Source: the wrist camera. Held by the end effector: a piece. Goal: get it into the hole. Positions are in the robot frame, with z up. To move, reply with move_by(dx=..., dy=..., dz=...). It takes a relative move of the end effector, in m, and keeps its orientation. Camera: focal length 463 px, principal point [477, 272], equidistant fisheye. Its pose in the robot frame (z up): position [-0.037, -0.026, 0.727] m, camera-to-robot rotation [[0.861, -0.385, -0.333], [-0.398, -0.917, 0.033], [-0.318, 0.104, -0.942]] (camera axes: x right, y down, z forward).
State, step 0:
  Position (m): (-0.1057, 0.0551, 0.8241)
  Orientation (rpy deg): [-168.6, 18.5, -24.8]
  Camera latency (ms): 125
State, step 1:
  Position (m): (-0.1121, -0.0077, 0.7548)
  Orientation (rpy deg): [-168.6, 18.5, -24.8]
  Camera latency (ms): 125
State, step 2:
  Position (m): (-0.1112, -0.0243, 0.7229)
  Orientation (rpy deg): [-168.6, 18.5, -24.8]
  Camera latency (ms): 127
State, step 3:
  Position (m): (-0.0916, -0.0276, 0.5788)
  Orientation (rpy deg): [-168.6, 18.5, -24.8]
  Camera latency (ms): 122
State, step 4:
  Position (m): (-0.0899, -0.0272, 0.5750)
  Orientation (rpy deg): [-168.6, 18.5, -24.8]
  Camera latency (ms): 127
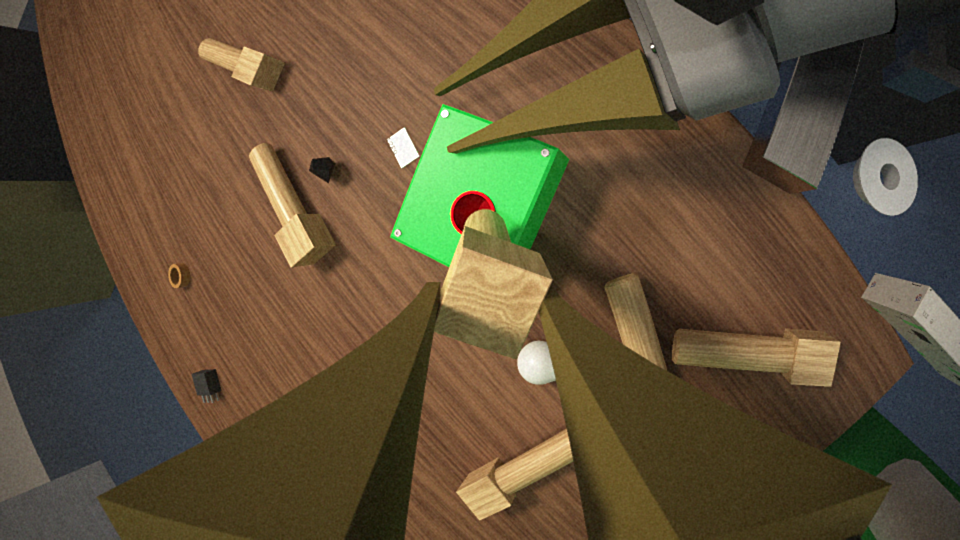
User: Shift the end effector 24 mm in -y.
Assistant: move_by(dx=0.0000, dy=-0.0240, dz=0.0000)

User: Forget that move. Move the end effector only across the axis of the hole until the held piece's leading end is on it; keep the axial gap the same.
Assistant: move_by(dx=-0.0086, dy=0.0133, dz=0.0000)
